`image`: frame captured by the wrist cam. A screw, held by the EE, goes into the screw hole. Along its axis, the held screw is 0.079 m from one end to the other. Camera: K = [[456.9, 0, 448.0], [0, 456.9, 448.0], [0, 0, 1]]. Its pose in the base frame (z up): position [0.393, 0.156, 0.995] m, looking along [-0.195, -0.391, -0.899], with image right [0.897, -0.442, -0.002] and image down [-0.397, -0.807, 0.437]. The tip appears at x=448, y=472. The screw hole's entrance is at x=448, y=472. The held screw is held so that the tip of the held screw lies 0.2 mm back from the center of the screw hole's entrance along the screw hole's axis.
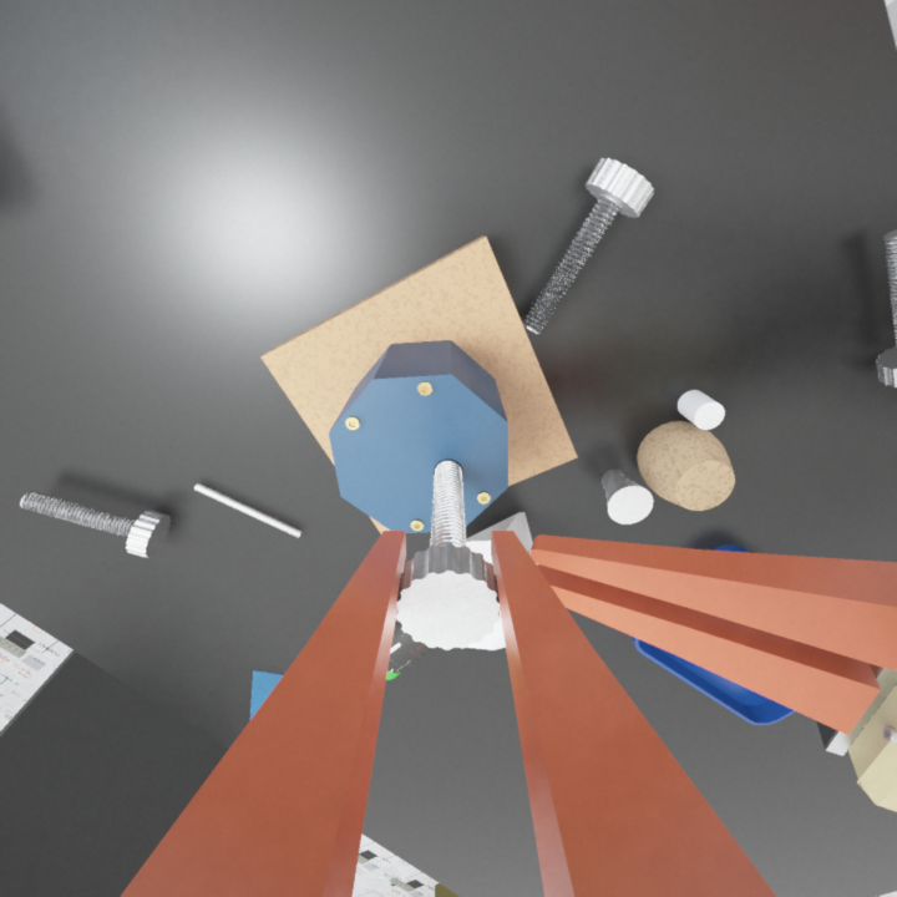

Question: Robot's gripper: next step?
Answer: It's lined up and straight, so guide it straight in.
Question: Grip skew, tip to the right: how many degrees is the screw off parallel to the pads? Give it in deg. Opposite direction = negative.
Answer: 0
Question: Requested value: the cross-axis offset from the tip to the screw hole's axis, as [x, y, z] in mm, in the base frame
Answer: [0.0, -0.2, 0.0]
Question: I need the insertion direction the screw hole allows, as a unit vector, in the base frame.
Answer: [0.00, 0.00, -1.00]
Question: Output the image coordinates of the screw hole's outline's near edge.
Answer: x=448, y=459
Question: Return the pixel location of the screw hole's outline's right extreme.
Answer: x=463, y=472
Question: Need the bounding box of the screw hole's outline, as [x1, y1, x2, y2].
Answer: [433, 459, 463, 485]
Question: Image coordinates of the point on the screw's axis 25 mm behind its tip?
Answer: x=448, y=504
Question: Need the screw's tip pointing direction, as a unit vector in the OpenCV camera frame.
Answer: [0.00, -0.44, 0.90]
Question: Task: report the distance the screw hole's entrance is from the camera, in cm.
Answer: 19.6 cm
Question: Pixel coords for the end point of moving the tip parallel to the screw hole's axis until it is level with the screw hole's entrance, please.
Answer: x=448, y=471
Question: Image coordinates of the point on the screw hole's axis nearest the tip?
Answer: x=448, y=472
